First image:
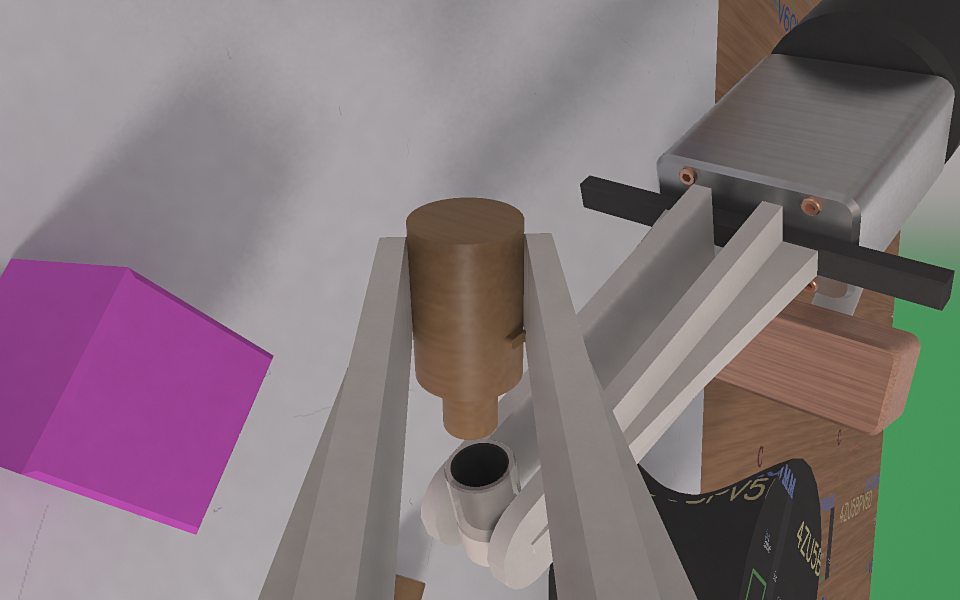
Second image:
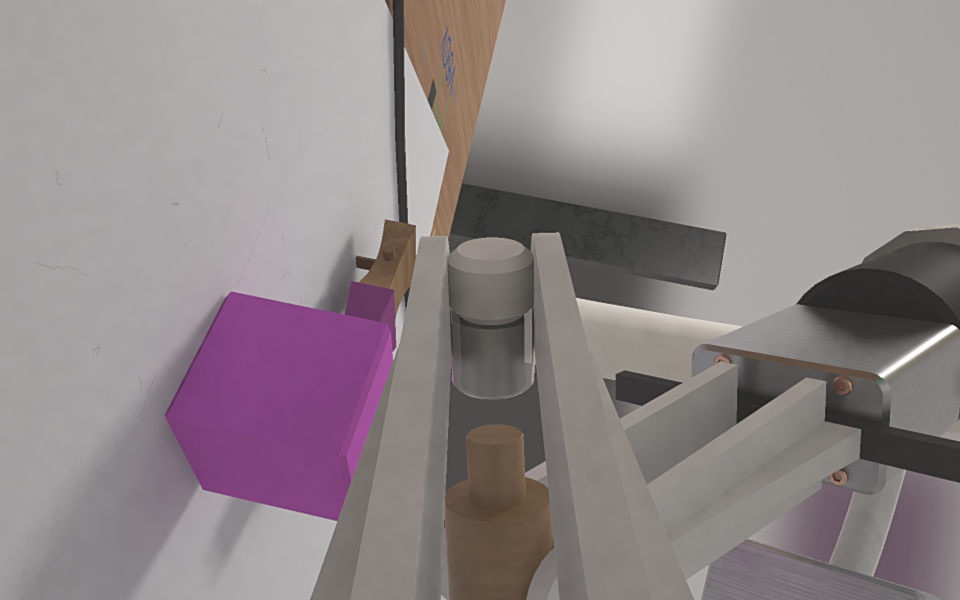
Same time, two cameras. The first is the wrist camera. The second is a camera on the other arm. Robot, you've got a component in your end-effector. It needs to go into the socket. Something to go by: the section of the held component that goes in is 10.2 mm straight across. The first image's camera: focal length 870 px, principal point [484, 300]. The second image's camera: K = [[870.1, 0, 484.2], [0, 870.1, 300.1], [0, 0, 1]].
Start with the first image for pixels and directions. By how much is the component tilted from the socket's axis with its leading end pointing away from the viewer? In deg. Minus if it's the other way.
-6

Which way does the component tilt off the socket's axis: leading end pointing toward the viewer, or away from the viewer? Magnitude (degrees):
Toward, 6 deg

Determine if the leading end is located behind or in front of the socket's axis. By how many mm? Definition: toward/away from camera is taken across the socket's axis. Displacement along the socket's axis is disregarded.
In front, 0.1 mm

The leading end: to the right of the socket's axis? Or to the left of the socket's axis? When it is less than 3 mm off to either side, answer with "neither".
neither
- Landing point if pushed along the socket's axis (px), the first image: [479, 464]
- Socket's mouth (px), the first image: [479, 464]
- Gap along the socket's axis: 10.8 mm
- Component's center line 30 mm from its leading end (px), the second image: [501, 587]
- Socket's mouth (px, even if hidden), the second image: [493, 380]

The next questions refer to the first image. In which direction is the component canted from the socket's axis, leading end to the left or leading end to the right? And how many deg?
Left, 9 deg

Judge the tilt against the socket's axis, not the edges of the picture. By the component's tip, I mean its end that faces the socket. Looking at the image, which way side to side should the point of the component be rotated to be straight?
Right
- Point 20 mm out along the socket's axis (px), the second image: [495, 477]
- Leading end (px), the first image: [470, 424]
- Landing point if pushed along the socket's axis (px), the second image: [493, 380]
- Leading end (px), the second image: [494, 434]
